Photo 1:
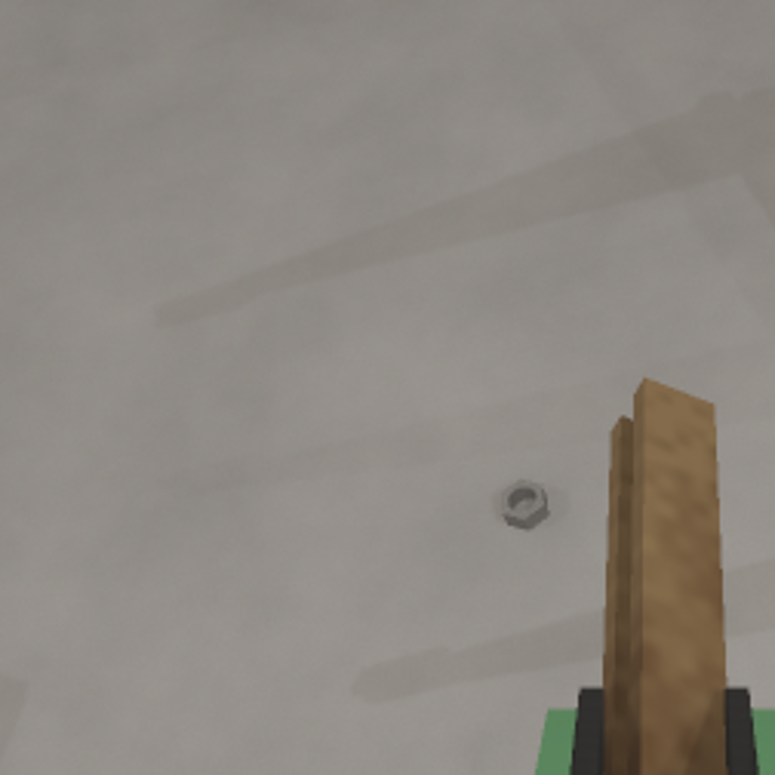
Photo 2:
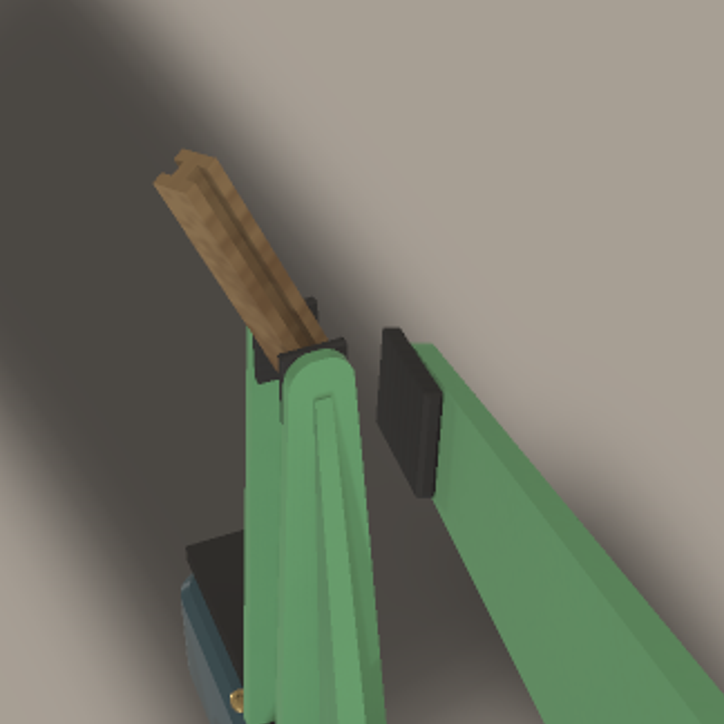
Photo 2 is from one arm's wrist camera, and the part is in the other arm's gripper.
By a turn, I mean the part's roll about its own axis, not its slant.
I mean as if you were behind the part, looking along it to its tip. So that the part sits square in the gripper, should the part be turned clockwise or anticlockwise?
Anticlockwise
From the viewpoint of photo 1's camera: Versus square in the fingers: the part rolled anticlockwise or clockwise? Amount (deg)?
26° clockwise
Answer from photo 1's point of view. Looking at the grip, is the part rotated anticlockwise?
No
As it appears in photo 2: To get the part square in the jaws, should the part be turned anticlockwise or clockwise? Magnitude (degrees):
26° clockwise
